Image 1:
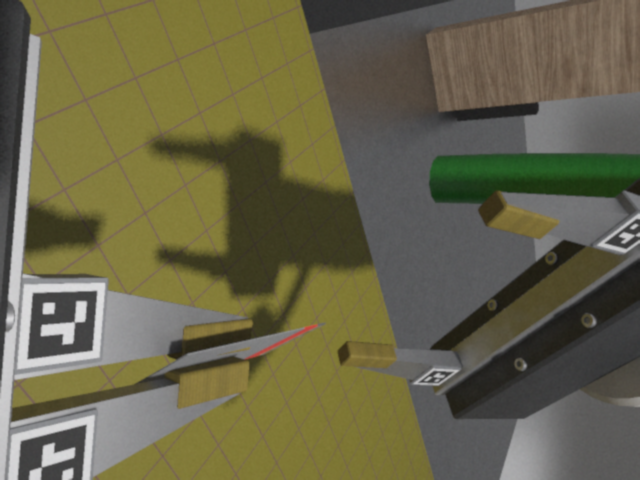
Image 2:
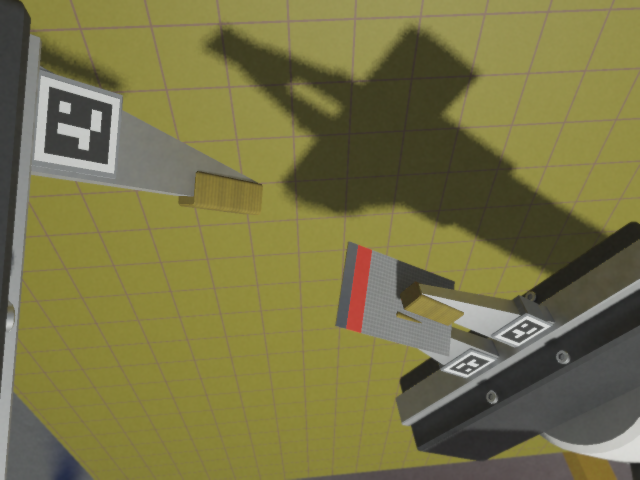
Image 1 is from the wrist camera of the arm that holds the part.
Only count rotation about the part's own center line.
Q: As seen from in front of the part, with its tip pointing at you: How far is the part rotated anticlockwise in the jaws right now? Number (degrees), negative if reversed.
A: -30
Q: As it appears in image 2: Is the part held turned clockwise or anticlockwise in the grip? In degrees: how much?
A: 30° clockwise
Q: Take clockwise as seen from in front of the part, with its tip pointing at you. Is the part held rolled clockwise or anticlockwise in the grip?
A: Clockwise
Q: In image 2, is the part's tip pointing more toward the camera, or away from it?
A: Toward
